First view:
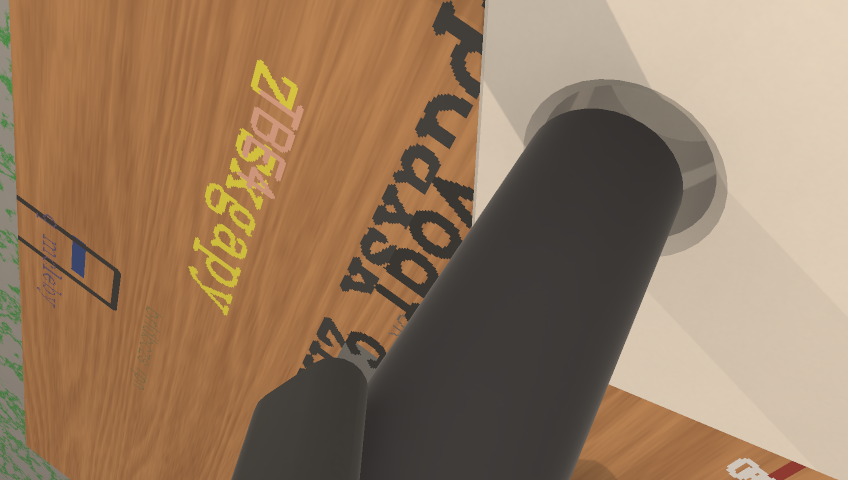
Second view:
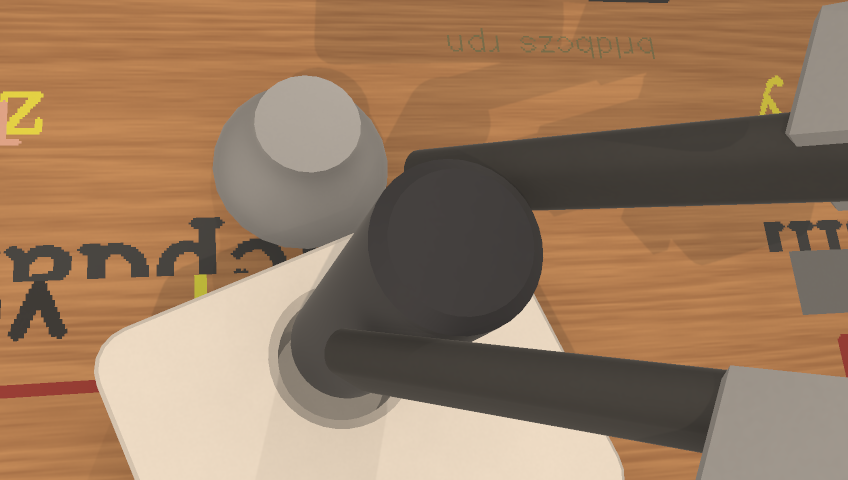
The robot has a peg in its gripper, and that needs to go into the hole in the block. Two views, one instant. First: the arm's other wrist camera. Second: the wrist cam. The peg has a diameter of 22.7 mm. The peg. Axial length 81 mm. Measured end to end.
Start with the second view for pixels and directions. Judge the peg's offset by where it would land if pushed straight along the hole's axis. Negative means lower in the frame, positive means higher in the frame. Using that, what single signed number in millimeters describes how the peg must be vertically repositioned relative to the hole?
-1.9 mm
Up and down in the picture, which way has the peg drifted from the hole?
Up
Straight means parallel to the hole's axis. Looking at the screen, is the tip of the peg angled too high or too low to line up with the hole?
Too high
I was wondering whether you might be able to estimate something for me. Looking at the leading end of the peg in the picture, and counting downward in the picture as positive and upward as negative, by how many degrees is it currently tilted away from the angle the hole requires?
-2°
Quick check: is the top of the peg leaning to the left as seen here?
No.
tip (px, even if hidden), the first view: [605, 172]
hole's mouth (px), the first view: [619, 173]
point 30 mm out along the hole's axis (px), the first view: [534, 307]
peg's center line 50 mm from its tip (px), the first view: [468, 428]
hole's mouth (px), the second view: [342, 354]
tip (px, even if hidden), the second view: [344, 343]
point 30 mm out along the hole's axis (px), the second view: [359, 322]
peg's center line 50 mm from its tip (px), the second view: [402, 293]
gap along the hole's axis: 2.1 mm
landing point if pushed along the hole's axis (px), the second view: [343, 345]
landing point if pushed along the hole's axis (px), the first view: [610, 164]
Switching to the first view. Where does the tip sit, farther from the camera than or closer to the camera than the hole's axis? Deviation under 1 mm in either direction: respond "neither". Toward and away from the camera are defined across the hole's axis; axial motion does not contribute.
neither
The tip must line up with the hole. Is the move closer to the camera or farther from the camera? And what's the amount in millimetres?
farther, 0.5 mm
